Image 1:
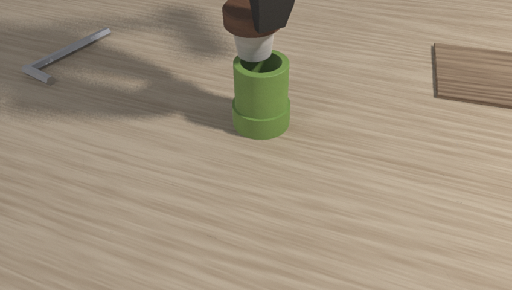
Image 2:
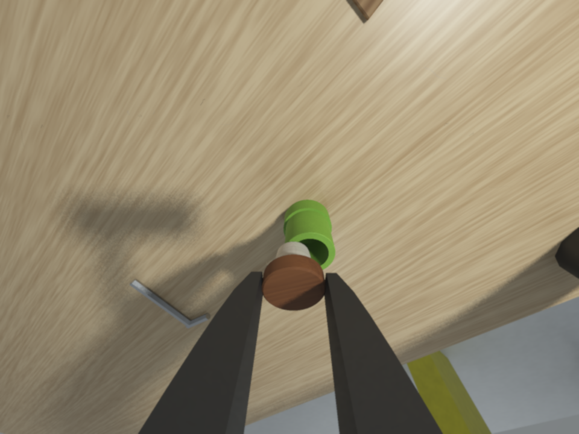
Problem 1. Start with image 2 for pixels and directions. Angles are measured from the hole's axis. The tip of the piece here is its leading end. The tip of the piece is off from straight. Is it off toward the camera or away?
toward
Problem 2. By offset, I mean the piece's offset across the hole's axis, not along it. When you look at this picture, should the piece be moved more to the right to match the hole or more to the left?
right
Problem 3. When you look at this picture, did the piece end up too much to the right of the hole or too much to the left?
left
